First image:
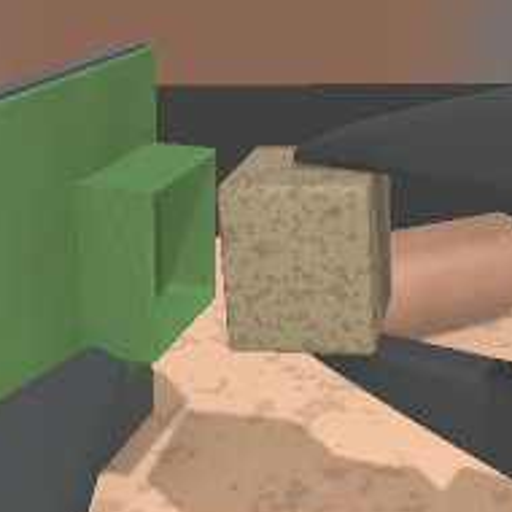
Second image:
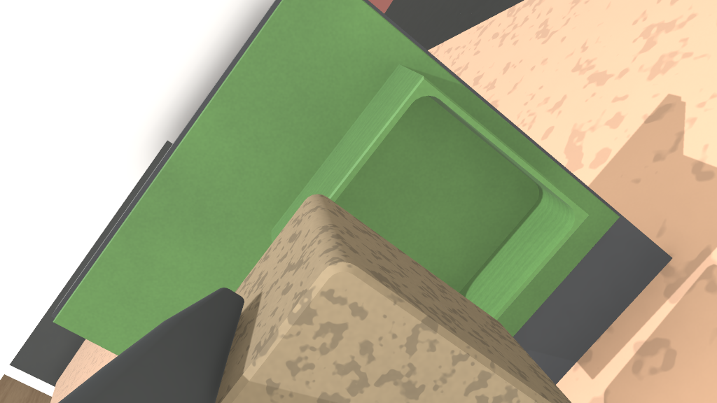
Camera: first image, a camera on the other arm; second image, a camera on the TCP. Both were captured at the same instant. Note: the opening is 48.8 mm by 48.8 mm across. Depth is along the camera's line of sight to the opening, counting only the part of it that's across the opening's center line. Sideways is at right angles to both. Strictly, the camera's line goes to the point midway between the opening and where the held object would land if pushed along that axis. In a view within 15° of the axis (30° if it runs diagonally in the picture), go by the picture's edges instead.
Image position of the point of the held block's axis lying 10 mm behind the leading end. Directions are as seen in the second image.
(345, 386)

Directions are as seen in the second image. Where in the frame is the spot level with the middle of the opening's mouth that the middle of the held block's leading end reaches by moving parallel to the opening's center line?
(324, 292)

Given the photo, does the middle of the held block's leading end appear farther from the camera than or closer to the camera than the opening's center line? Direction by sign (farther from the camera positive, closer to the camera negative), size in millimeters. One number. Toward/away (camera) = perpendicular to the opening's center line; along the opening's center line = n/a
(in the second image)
0.2

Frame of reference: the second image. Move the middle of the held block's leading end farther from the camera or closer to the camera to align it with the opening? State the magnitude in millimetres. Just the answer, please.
0.2 mm closer

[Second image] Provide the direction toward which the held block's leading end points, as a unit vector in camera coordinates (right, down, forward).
[-0.14, -0.21, 0.97]

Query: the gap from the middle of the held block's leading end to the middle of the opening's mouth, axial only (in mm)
26.1

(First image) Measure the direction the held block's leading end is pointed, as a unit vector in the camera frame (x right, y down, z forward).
[-0.98, 0.00, 0.17]

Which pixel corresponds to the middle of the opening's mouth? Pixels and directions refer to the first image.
(187, 250)

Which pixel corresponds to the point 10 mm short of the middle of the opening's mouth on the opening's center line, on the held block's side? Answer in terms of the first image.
(218, 254)

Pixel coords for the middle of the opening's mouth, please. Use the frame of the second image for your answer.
(436, 241)

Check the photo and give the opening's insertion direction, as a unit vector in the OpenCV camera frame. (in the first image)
[-0.97, -0.10, 0.23]

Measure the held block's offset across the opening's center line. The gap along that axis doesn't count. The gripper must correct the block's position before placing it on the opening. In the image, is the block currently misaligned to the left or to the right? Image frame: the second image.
To the left

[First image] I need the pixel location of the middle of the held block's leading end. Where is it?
(243, 244)

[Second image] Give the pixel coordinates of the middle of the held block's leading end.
(338, 358)

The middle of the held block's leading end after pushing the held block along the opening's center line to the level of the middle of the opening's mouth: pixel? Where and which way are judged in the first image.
(155, 234)

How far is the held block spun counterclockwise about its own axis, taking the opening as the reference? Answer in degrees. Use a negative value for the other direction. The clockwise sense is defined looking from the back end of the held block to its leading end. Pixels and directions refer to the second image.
-1

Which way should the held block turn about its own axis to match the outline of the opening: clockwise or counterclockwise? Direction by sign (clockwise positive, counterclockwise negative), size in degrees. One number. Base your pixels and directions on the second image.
-1

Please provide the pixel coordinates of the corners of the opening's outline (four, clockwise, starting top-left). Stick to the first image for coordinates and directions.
(154, 196), (214, 154), (214, 294), (157, 356)

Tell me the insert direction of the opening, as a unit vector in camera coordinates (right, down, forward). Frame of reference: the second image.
[-0.15, -0.32, 0.94]

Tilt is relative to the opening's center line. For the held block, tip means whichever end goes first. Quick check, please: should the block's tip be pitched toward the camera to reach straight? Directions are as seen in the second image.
Yes

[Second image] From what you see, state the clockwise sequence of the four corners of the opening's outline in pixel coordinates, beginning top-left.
(424, 87), (582, 216), (446, 370), (283, 267)

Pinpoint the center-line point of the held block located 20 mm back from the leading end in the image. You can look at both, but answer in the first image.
(314, 244)
